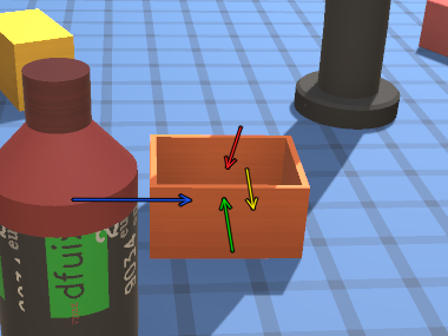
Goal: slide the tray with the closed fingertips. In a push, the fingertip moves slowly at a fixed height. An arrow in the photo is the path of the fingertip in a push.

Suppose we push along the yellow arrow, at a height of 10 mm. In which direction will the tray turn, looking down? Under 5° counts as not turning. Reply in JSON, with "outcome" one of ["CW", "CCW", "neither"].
{"outcome": "CW"}
